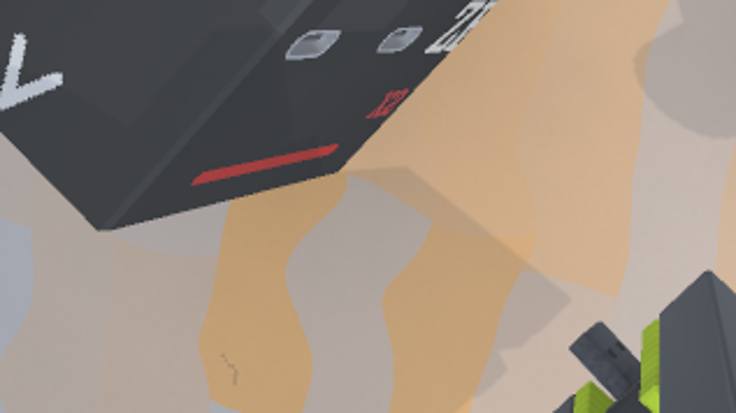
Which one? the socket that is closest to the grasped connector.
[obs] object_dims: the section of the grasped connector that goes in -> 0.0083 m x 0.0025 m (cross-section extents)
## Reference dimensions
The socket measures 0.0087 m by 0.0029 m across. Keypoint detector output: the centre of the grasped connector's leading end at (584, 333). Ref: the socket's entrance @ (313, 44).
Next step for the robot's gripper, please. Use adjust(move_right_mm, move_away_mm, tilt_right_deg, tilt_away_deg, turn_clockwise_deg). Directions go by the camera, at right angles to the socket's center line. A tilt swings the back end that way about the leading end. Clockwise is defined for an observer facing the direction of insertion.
adjust(-0.1, -0.1, 0, 0, 0)
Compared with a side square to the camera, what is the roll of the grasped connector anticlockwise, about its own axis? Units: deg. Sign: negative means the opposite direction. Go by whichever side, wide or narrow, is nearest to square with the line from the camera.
+18
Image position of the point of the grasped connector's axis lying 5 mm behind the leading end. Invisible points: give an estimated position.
(619, 370)
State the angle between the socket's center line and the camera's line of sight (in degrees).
75°
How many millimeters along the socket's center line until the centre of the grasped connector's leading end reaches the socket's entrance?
37.3 mm
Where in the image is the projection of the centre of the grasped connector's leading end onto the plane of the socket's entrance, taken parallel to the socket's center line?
(314, 43)
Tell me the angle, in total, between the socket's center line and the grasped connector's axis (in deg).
0°
